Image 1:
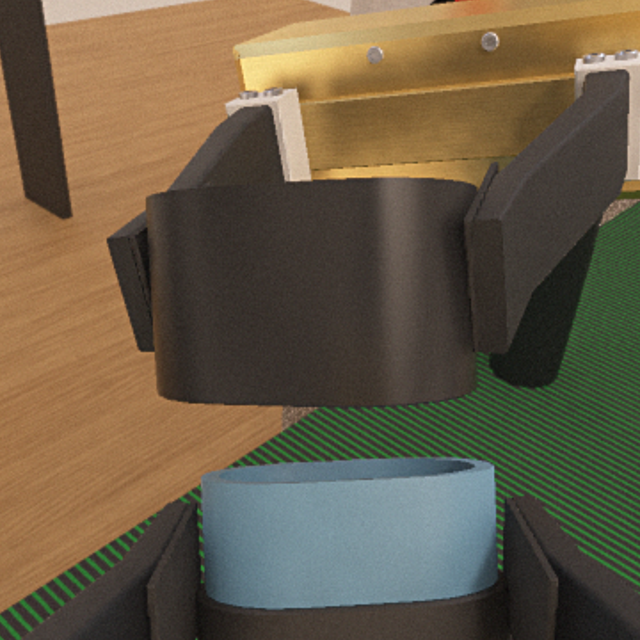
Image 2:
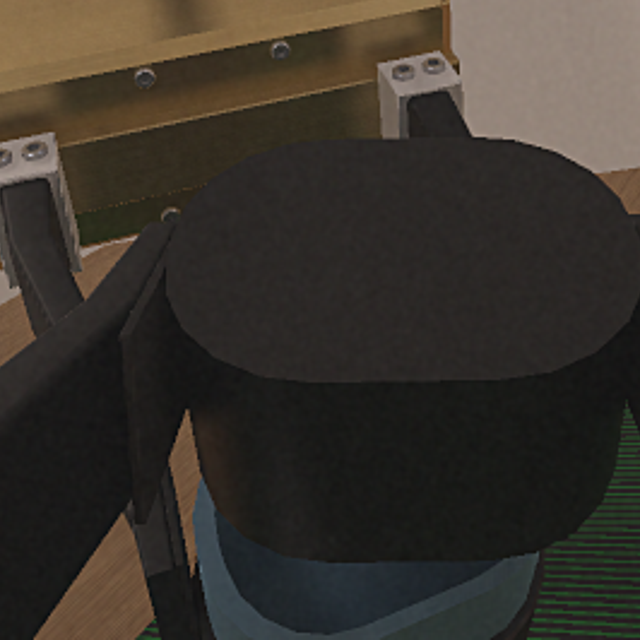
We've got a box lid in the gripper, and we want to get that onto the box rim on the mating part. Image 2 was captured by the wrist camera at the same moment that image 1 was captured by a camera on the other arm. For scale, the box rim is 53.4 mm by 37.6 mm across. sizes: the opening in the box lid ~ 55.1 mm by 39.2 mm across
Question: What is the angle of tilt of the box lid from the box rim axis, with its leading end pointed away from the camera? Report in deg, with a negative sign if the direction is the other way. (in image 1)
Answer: +8

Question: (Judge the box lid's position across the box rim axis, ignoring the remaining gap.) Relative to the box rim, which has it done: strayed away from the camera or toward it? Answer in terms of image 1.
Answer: toward

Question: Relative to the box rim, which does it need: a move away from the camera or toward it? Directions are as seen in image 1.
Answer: away

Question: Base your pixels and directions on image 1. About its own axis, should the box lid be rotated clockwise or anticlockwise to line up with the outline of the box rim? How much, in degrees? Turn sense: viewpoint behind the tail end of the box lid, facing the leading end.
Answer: 23° anticlockwise
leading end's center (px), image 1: (317, 388)
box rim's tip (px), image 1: (347, 469)
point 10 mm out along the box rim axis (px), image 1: (345, 415)
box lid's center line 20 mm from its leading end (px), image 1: (313, 278)
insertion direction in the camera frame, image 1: [0.04, 1.00, 0.00]
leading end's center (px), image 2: (406, 422)
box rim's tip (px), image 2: (374, 495)
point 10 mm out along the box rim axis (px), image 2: (376, 461)
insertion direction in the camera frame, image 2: [-0.03, 0.75, 0.66]
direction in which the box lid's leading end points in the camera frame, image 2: [0.03, 0.83, 0.56]
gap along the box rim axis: 15.3 mm
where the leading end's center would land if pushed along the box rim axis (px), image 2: (402, 476)
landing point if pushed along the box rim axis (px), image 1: (320, 471)

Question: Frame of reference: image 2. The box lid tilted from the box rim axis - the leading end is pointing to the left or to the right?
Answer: right

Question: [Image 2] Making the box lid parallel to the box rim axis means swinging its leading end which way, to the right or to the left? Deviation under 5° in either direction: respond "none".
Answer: none

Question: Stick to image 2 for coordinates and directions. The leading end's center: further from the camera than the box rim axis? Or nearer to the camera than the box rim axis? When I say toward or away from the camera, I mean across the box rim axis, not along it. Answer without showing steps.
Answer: further

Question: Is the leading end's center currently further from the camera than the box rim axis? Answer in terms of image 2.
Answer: yes
